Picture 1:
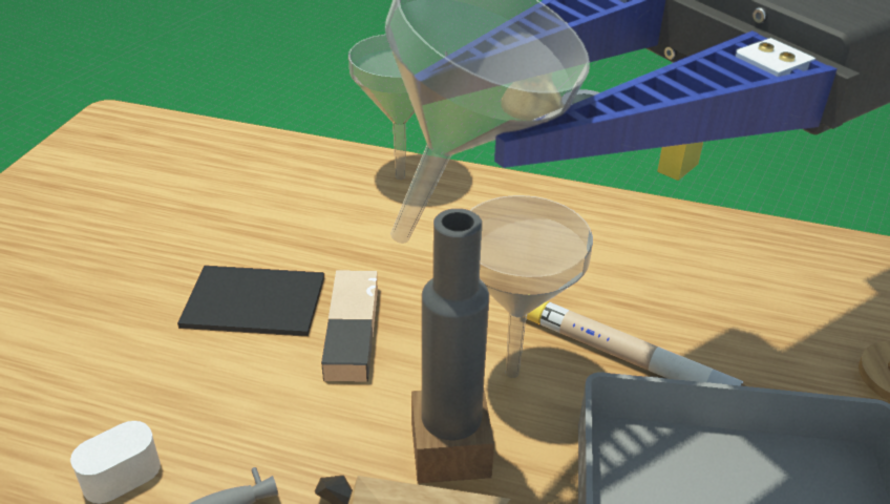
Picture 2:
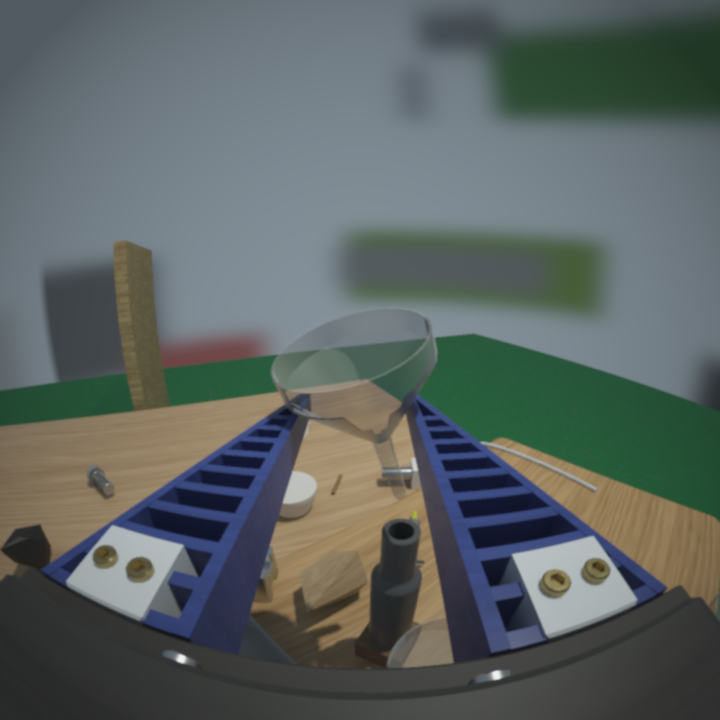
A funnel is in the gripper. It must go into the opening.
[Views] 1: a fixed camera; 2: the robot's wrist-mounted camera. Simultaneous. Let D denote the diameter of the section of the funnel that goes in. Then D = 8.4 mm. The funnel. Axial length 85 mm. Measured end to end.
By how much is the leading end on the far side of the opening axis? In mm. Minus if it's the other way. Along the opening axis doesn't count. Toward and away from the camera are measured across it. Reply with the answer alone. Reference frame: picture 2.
23.5
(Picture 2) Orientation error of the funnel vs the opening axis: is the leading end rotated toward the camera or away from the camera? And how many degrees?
15 degrees away
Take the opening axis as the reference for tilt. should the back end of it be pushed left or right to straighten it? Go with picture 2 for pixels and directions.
right
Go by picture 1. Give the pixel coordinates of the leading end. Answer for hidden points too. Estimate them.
x=399, y=236
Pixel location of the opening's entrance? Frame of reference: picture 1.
x=457, y=221
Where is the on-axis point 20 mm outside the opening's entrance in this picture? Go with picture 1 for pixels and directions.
x=459, y=174
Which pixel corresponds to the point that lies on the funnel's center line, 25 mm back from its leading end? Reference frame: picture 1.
x=423, y=183
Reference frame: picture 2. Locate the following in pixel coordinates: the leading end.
x=400, y=494
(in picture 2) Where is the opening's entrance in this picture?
x=401, y=530
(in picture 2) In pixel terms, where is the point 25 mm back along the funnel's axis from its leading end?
x=389, y=461
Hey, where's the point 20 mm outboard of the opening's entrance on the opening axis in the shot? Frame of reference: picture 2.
x=404, y=497
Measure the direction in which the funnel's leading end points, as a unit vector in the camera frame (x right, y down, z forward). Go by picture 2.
[0.28, 0.85, 0.45]
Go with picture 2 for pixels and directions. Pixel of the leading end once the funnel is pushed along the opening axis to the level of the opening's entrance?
x=400, y=498
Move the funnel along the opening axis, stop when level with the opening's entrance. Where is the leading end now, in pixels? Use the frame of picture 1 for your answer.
x=400, y=241
